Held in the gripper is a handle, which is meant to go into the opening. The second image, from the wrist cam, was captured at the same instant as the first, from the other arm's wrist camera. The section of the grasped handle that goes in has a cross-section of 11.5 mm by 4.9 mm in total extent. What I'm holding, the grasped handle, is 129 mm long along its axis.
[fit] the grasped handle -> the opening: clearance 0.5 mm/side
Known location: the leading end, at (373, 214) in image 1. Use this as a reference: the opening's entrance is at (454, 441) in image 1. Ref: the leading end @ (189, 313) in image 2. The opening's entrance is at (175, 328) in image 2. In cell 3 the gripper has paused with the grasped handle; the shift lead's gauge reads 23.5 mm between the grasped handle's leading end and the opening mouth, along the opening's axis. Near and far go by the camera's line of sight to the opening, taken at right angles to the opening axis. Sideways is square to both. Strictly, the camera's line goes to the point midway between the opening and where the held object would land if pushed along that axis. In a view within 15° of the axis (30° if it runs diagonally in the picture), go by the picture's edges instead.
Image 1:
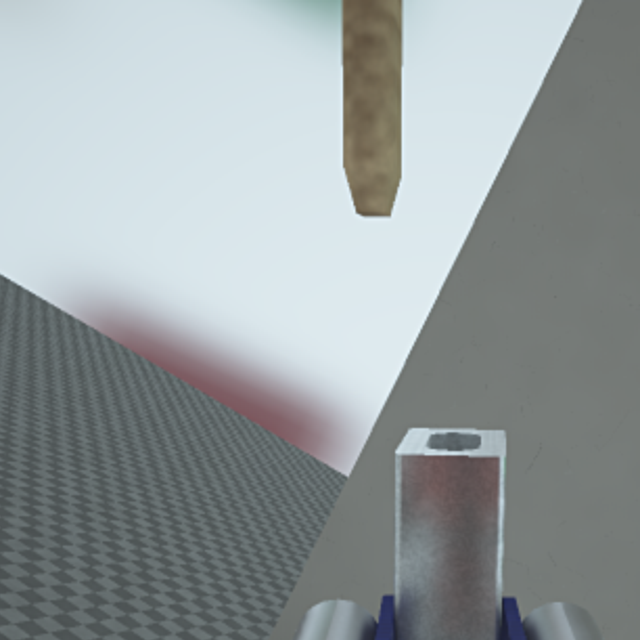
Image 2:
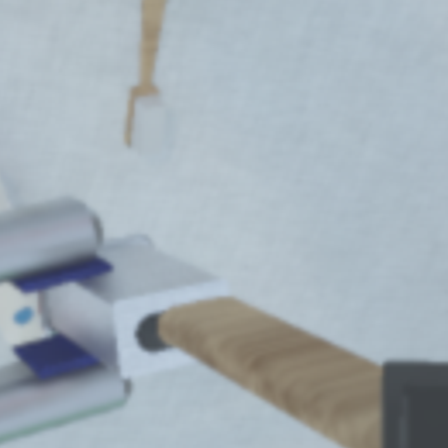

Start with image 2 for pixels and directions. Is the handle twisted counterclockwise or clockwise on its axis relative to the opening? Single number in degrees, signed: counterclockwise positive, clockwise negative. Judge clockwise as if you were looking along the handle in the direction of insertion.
0

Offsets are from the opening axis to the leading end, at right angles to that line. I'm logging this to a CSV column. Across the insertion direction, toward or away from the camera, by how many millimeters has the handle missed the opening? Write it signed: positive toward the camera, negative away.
10

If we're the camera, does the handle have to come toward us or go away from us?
away from us
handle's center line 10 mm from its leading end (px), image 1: (373, 106)
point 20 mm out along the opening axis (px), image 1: (457, 254)
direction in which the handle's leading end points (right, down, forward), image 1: [-0.01, 0.97, 0.23]
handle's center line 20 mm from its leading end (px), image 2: (252, 347)
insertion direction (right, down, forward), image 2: [-0.40, -0.08, 0.91]
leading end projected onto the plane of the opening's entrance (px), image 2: (129, 282)
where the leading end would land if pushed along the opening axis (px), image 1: (374, 448)
